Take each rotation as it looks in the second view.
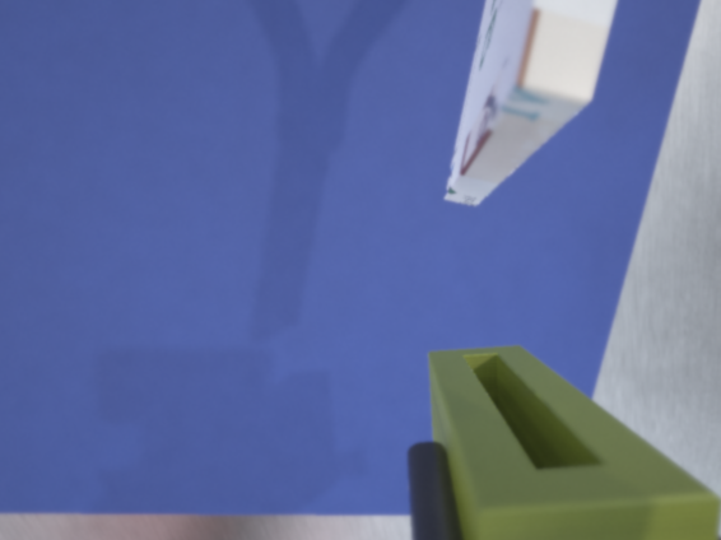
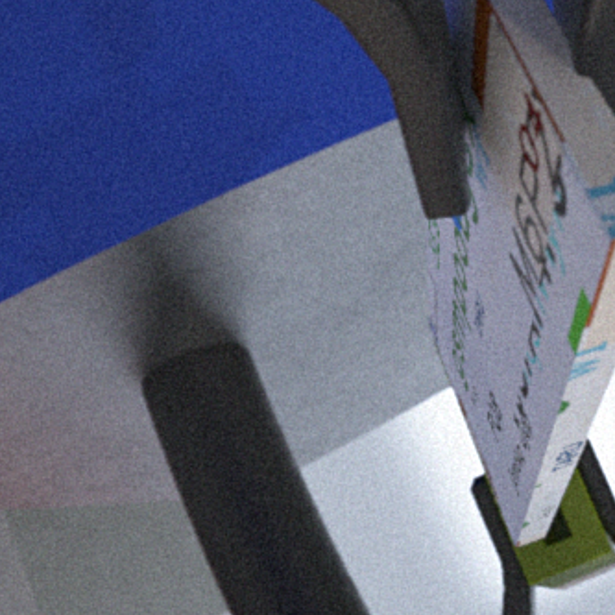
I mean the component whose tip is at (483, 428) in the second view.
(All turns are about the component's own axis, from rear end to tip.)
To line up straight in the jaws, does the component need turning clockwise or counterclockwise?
clockwise

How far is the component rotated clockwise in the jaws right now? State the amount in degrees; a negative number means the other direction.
-15
